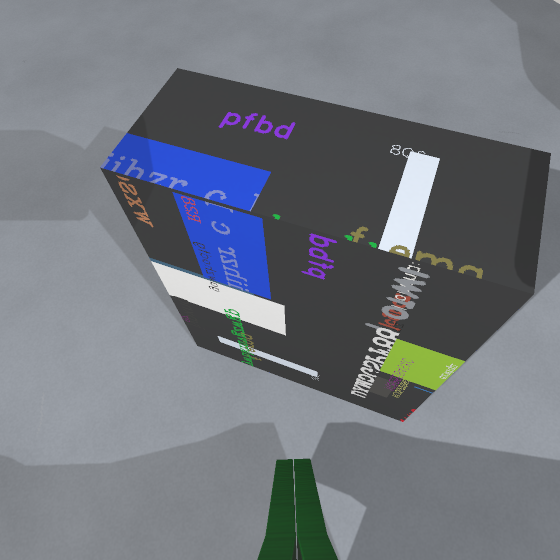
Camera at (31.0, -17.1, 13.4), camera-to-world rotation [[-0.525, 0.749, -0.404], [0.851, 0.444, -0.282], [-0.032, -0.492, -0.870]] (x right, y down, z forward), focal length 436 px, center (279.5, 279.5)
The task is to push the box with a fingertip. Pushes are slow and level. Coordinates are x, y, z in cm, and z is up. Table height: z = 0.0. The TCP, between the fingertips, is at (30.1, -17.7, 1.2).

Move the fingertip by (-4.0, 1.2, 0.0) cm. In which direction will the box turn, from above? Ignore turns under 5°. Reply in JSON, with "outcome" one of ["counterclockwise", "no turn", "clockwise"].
{"outcome": "counterclockwise"}
